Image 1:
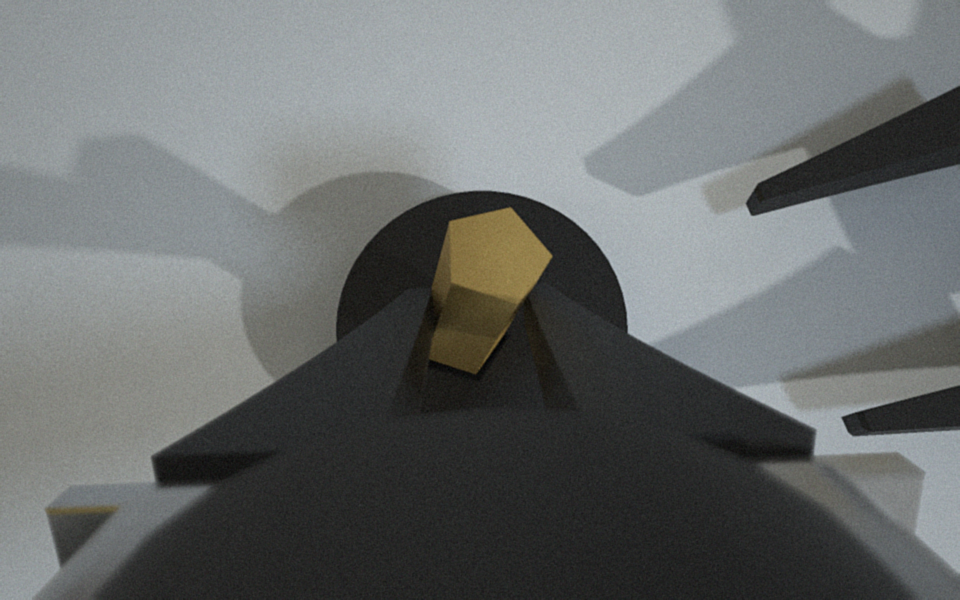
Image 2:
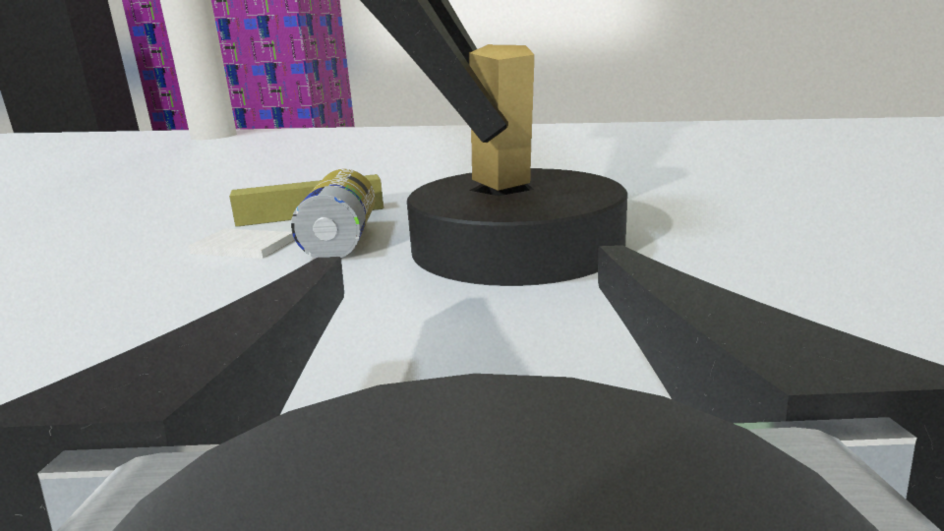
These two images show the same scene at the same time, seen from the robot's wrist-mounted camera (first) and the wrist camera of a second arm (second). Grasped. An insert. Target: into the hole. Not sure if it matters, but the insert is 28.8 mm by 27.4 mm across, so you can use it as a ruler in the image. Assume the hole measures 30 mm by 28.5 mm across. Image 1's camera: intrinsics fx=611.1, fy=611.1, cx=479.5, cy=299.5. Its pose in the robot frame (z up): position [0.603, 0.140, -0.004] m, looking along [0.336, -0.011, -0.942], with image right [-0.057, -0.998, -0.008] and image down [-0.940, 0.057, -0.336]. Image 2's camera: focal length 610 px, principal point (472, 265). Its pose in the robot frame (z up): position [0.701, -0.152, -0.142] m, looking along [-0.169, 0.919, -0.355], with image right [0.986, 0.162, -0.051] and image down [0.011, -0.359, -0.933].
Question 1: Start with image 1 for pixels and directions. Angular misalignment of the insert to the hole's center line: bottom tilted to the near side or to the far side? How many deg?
3 degrees to the near side

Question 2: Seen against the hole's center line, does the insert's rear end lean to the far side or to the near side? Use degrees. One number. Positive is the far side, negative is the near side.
3

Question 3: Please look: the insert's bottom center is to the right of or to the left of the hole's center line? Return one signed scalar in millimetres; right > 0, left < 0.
-0.4

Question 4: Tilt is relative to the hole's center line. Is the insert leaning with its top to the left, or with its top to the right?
Top to the right

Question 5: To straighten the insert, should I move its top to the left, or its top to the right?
Top to the left
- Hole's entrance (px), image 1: (462, 338)
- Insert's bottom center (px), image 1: (460, 334)
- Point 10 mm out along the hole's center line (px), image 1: (461, 330)
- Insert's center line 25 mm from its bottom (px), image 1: (473, 306)
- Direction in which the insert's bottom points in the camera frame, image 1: [-0.18, 0.40, 0.90]
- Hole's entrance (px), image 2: (502, 187)
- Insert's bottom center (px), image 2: (502, 177)
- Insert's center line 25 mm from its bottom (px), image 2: (502, 128)
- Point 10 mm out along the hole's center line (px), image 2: (501, 167)
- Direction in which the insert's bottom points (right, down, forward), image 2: [0.02, 0.84, 0.54]
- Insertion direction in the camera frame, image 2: [0.05, 0.93, 0.36]
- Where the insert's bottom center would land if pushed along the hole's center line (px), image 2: (502, 187)
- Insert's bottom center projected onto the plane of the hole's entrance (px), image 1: (461, 338)

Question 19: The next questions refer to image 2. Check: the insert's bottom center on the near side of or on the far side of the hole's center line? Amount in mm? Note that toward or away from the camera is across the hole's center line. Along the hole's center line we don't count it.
0.4 mm to the far side
